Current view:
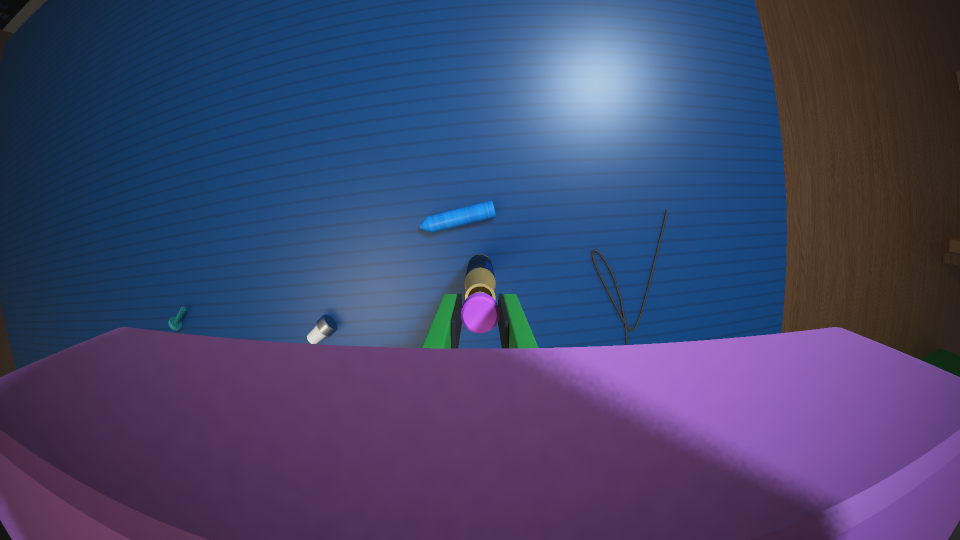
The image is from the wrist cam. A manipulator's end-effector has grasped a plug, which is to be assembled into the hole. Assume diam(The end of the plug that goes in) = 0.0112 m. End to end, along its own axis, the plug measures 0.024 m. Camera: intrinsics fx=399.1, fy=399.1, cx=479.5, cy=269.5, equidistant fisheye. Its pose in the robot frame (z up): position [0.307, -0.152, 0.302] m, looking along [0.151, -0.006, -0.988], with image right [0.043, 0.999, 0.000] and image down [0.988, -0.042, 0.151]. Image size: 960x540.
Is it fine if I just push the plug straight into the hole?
Yes. It's lined up and straight, so push it straight in.
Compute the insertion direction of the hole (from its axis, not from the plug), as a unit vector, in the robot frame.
[0.00, 0.00, -1.00]
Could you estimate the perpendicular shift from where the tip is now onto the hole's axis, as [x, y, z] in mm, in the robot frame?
[0.0, 0.0, 0.0]
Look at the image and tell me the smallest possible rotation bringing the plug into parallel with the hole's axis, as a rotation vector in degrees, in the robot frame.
[0, 0, 0]
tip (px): [480, 302]
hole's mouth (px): [480, 298]
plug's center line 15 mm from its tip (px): [480, 309]
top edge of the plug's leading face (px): [480, 291]
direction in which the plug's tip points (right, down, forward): [0.00, -0.15, 0.99]
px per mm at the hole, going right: 2.1
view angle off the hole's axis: 13°
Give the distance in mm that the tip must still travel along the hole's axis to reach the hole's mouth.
Hard to tell when looking along the axis: roughly 0 to 11 mm. A look from the side would help.
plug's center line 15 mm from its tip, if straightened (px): [480, 310]
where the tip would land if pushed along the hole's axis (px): [480, 298]
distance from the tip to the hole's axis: 0.0 mm
